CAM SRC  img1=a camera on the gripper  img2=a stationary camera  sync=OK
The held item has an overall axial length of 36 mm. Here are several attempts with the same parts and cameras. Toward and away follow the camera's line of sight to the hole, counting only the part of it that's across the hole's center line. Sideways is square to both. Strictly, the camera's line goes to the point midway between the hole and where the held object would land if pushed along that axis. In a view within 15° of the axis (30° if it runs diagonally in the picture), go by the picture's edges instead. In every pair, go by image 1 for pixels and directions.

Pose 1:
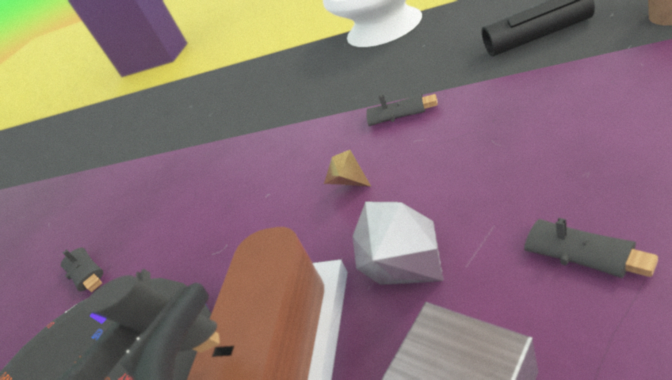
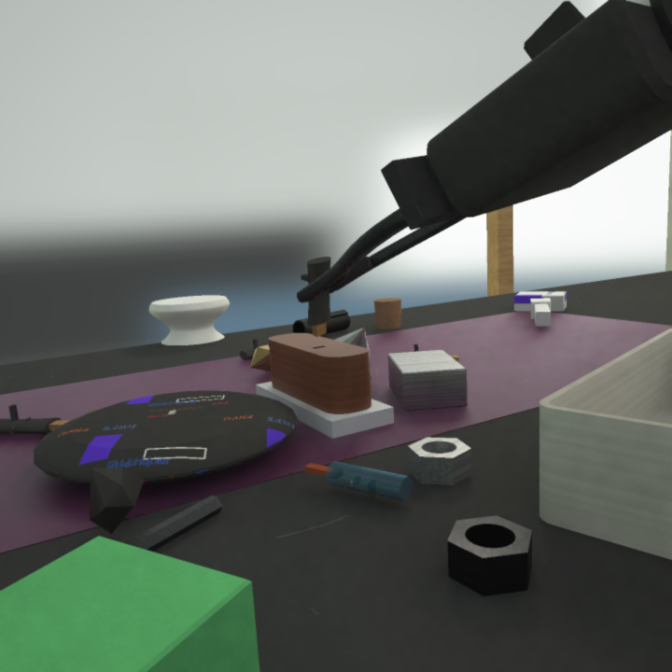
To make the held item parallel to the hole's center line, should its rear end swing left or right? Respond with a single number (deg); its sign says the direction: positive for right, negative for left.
13
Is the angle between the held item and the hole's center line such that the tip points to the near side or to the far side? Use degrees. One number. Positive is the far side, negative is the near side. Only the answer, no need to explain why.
6
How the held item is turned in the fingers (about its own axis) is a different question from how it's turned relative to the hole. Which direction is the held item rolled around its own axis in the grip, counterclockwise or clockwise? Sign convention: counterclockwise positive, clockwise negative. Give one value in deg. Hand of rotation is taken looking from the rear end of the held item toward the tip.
0
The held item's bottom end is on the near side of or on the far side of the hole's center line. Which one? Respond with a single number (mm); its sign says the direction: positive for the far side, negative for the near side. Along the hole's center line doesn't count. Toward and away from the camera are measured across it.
-0.8
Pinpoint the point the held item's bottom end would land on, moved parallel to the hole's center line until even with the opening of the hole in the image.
(221, 355)

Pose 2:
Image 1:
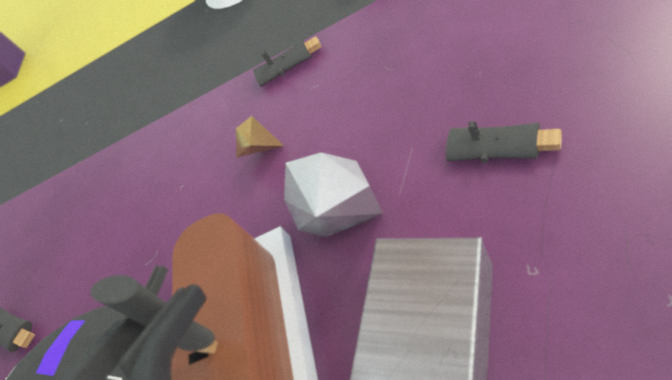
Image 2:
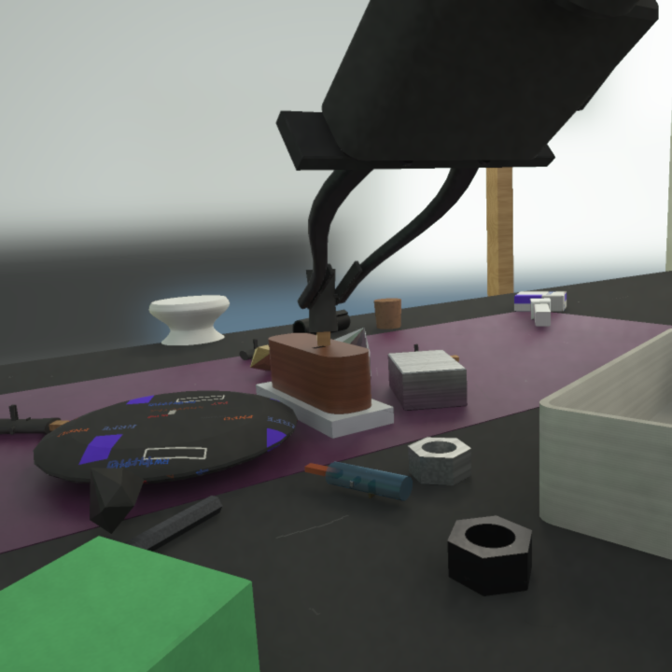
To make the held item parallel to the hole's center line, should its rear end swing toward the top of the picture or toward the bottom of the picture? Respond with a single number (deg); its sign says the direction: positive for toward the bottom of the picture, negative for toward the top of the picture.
3
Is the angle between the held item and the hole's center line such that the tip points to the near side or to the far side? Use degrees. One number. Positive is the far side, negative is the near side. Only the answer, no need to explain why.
1
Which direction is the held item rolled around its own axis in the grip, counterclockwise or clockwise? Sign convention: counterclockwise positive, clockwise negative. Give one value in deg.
-26
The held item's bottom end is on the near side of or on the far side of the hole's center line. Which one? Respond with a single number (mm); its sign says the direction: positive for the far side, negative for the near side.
-1.9
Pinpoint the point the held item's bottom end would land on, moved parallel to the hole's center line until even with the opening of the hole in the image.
(208, 347)

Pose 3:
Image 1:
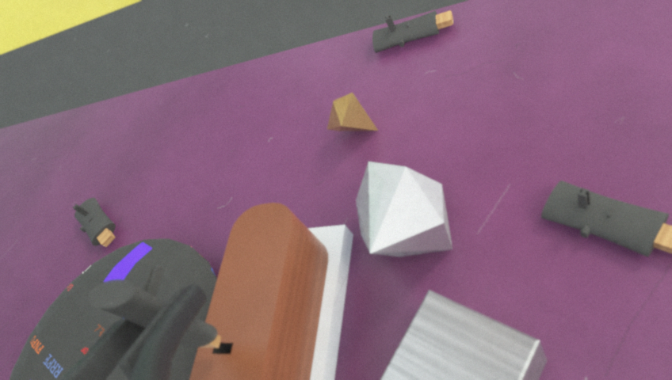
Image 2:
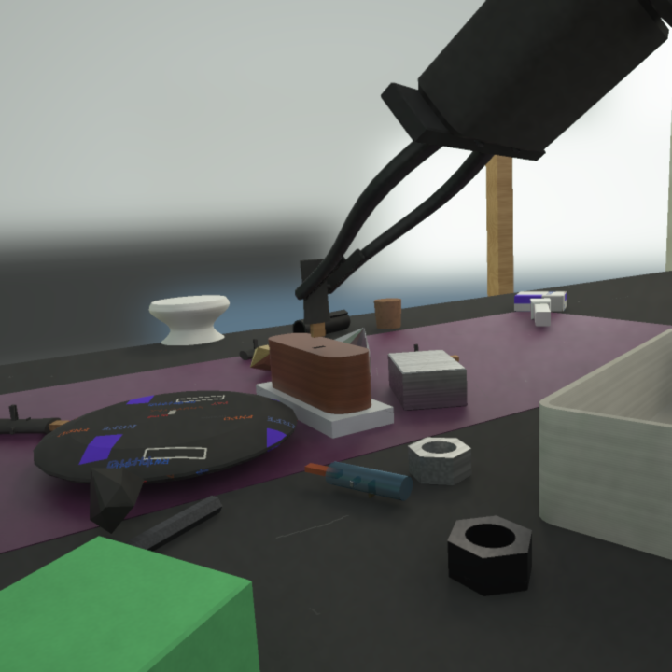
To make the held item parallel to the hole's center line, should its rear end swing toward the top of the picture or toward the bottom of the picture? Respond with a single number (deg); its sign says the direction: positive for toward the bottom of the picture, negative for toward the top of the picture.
0
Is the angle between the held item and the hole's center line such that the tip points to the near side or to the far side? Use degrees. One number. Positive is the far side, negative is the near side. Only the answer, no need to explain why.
0
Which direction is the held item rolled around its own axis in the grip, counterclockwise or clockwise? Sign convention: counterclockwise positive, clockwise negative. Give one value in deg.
-23
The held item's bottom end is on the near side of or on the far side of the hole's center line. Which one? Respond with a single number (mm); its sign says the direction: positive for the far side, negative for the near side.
0.0
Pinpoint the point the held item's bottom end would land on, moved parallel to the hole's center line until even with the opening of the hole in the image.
(222, 348)

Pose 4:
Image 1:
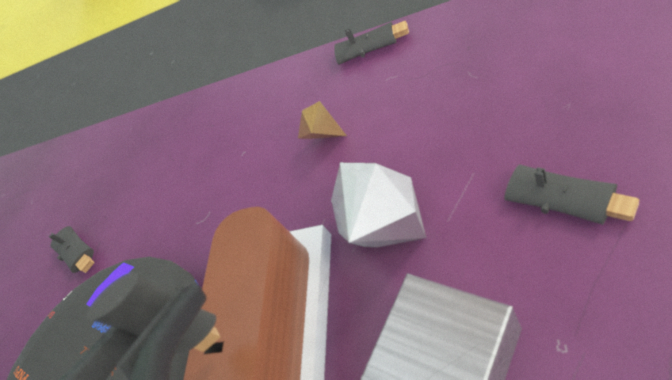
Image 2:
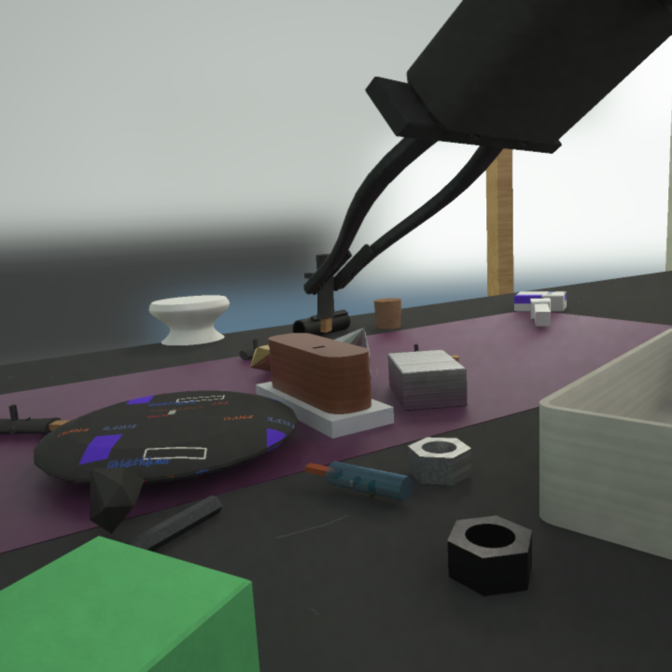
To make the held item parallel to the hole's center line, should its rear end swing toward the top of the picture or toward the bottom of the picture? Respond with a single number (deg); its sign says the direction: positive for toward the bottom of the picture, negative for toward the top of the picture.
-1
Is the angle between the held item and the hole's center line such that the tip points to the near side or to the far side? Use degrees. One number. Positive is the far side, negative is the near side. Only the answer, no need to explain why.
2
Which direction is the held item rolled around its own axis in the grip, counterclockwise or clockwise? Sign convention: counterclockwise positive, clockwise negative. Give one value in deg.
19
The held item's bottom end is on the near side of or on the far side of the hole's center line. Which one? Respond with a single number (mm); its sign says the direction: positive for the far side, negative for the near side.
-4.0
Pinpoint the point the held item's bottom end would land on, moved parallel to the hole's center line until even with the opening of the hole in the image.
(225, 348)
